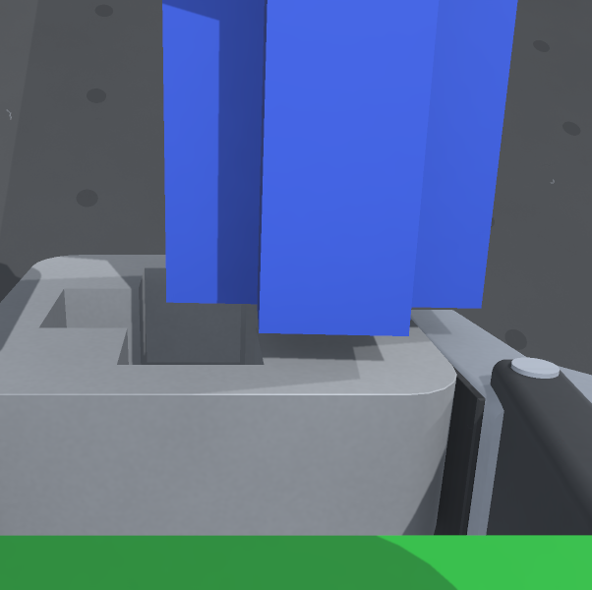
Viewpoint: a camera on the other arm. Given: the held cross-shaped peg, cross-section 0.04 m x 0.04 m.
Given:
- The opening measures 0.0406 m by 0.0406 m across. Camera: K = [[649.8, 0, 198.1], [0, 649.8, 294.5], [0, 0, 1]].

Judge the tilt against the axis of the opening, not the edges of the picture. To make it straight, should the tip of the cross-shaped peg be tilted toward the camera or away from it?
The tip should be tilted 3° away from the camera.

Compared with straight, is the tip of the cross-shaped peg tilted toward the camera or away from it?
The tip is tilted 3° toward the camera.

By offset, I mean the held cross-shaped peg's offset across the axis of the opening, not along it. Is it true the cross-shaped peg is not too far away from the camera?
Yes

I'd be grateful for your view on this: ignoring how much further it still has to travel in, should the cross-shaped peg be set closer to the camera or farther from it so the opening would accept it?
farther

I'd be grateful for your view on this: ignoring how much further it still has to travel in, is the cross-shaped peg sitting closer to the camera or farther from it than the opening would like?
closer

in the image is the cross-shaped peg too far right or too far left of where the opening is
too far right

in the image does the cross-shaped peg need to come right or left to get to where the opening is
left

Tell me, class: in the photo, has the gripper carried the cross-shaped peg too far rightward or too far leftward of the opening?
It has carried it too far rightward.
